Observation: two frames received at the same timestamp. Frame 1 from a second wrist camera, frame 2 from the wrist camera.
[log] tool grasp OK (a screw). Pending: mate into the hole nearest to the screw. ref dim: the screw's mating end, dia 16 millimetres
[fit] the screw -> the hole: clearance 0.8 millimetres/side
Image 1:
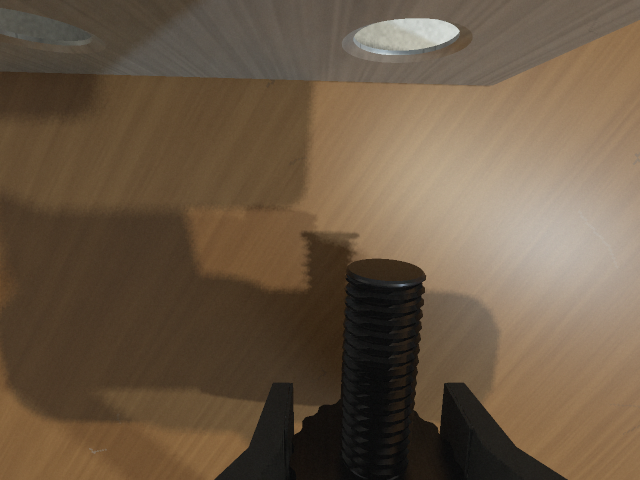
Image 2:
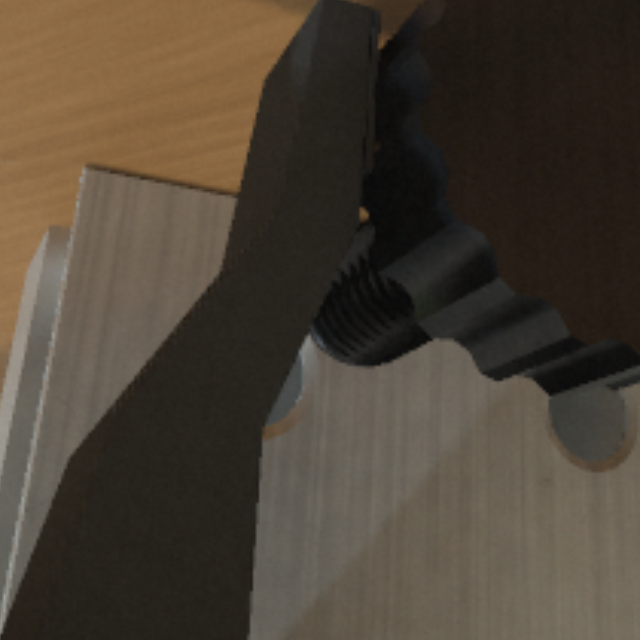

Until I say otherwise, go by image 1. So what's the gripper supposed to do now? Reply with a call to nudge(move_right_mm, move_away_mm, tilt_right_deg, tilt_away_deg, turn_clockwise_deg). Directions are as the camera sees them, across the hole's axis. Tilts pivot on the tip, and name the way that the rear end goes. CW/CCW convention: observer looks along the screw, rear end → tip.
nudge(0.5, 0.4, -1, 0, 0)
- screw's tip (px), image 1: [385, 268]
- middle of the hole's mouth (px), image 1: [404, 44]
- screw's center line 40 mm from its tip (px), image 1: [374, 439]
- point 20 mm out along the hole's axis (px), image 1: [395, 163]
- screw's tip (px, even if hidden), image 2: [358, 306]
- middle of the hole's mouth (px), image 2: [253, 370]
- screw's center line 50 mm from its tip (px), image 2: [583, 159]
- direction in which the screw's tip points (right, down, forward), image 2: [-0.49, 0.37, 0.79]
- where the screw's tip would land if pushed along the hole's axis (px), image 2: [256, 372]
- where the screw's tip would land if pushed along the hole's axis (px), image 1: [401, 43]
